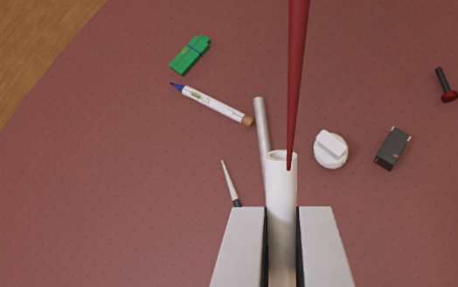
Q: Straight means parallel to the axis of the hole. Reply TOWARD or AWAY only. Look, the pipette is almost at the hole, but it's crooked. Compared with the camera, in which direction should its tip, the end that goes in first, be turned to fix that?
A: TOWARD

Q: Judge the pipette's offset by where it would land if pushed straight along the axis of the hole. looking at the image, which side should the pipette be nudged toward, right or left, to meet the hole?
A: left

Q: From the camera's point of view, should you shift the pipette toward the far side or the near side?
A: The far side

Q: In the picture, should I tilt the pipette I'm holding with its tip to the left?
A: No
